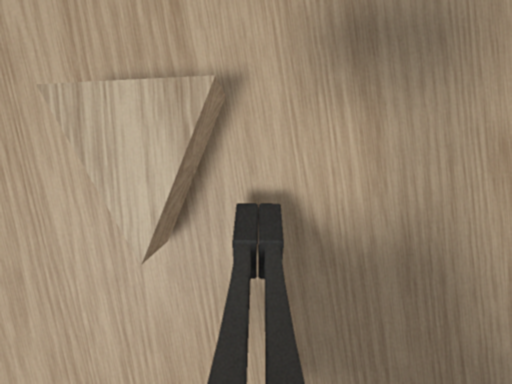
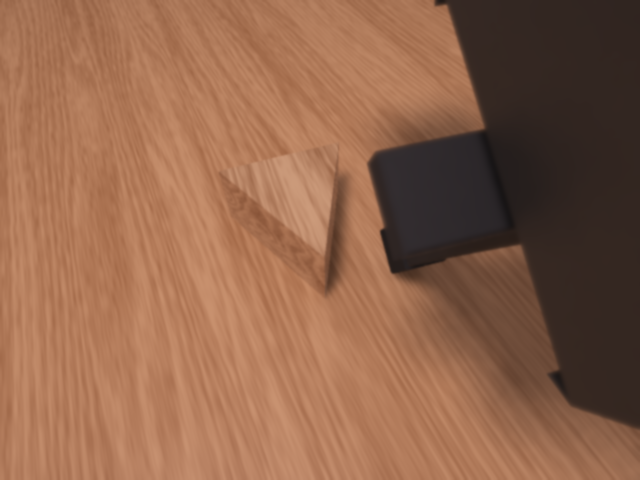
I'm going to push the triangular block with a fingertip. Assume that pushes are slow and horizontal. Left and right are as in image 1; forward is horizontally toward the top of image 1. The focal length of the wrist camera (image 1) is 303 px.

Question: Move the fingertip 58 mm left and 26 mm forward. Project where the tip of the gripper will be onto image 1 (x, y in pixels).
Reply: [105, 154]

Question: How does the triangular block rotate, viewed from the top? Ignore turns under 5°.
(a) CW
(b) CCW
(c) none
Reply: a
